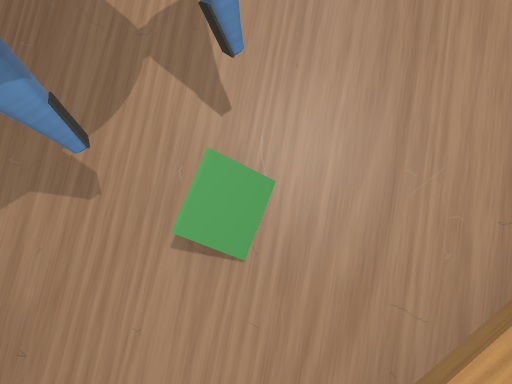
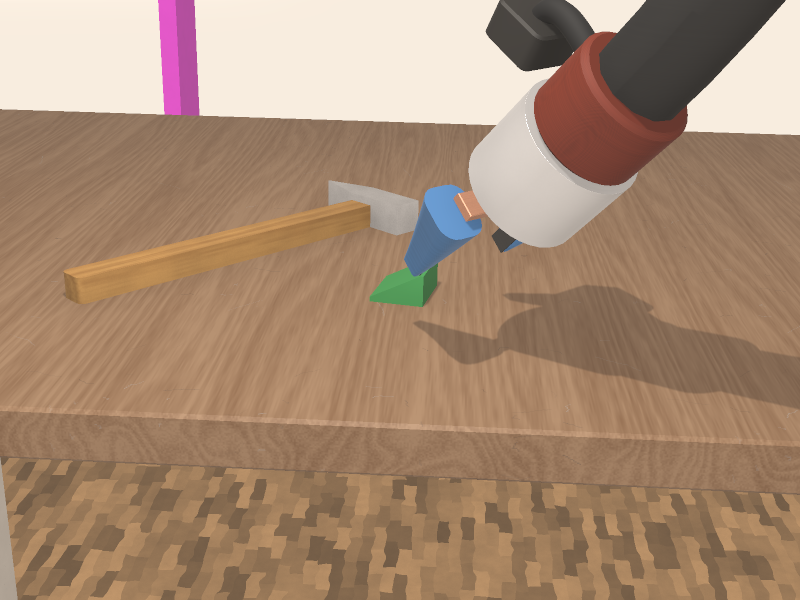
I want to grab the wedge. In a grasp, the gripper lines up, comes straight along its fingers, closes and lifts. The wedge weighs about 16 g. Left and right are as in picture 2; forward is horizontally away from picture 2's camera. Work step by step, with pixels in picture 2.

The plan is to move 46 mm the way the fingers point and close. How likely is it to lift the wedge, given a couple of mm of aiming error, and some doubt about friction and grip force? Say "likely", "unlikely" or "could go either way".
Open fingertips: (379, 301) and (457, 279)
Their height above the table: 8 mm
Way in: clear.
The fingers overlap it by 15 mm from their tips.
They meet a corner or a slope.
That's too steep for friction to hold.
Answer: unlikely
